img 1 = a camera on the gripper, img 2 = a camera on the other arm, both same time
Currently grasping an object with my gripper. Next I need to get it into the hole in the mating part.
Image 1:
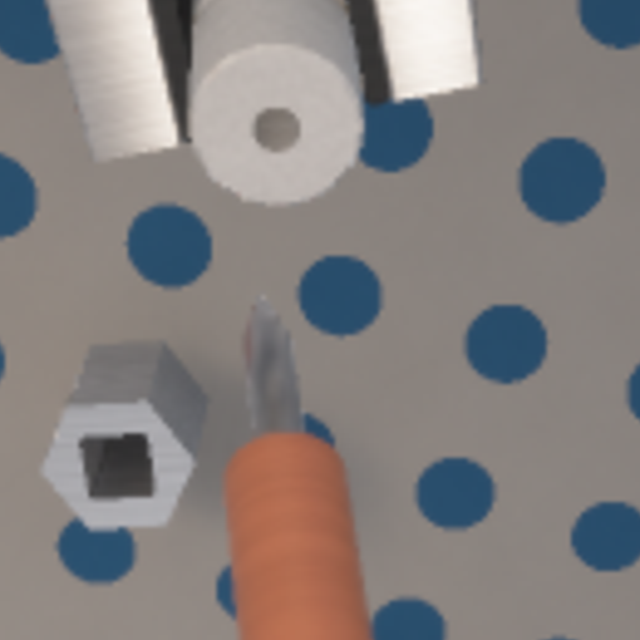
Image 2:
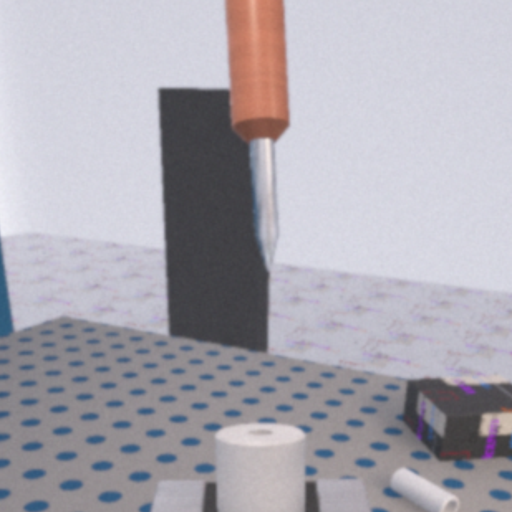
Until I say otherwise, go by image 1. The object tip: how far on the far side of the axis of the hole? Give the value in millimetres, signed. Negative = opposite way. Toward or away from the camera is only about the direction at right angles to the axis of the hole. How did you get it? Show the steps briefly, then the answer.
Image 1: tip at [261, 296], hole at [276, 129]
Image 2: tip at [269, 271], hole at [260, 432]
Let g be the gap along the axis, d the offset away from image 1's camera, and s the offset to the right in image 1
s ≈ -1.4 mm
In image 1 it looks 10.6 mm out along the axis: 0.46 g + 0.89 d + 0.01 s = 10.6
In image 2 it looks 21.7 mm out along the axis: 0.98 g + 0.21 d + 0.05 s = 21.7
Solving: g = 22.1 mm, d = 0.5 mm
=> 0.5
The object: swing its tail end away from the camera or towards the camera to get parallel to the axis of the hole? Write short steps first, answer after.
Tip at [261, 296]
30 mm back along its center line: [302, 615]
If it were straight, that would be at [265, 583]
The difference has a component of 35.0 px away from the camera
At about 13.53 px/mm, that's 35.0 / 13.53 = 2.6 mm
Its tail end leans asin(2.6 / 30) = 5° that way, so its tip points towards the camera
=> towards
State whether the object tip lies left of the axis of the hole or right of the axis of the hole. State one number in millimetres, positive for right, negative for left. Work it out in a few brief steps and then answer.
Tip at [261, 296], hole at [276, 129]
Gap along the axis ≈ 22.2 mm
Pushed straight in, it lands at [258, 135]
Its miss has a component of 18.4 px left
Scale that way ≈ 13.53 px/mm
Offset = 18.4 / 13.53 = 1.4 mm
=> -1.4
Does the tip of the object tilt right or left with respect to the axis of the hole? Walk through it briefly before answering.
Tip at [261, 296]
30 mm back along its center line: [302, 615]
If it were straight, that would be at [265, 583]
The difference has a component of 36.2 px right
At about 17.59 px/mm, that's 36.2 / 17.59 = 2.1 mm
Its tail end leans asin(2.1 / 30) = 4° that way, so its tip points left
=> left
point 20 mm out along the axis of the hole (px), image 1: [280, 273]
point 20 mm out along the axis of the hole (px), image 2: [258, 288]
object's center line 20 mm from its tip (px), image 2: [260, 112]
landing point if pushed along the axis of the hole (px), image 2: [270, 432]
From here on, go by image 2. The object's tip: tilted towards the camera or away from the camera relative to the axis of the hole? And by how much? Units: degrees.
6° towards
